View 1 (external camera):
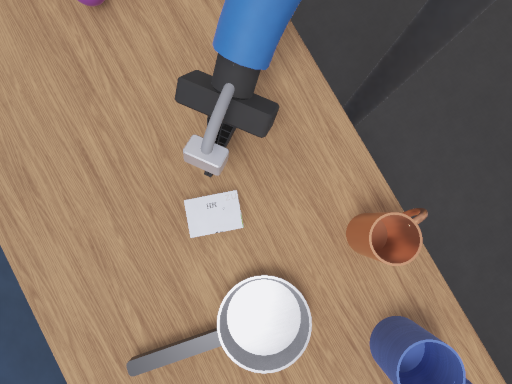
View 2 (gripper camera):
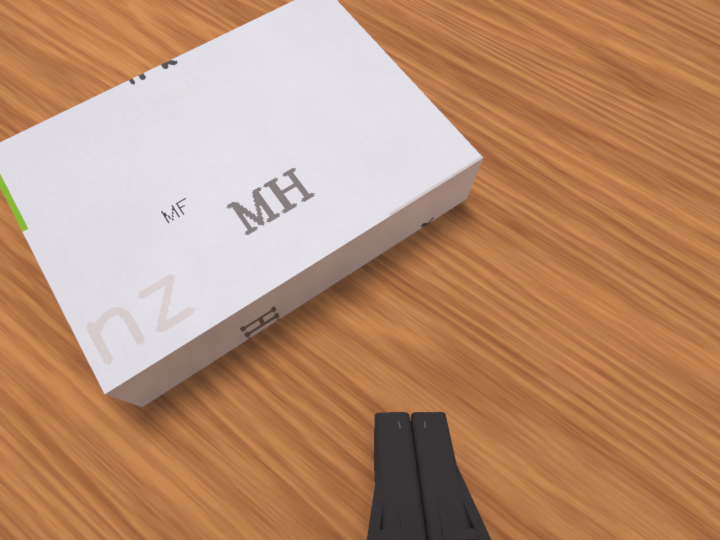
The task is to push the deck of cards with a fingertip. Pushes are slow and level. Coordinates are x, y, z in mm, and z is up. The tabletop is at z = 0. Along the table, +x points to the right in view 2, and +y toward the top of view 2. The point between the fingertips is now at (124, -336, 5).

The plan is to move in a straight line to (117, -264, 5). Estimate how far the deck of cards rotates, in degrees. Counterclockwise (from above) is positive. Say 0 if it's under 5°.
36
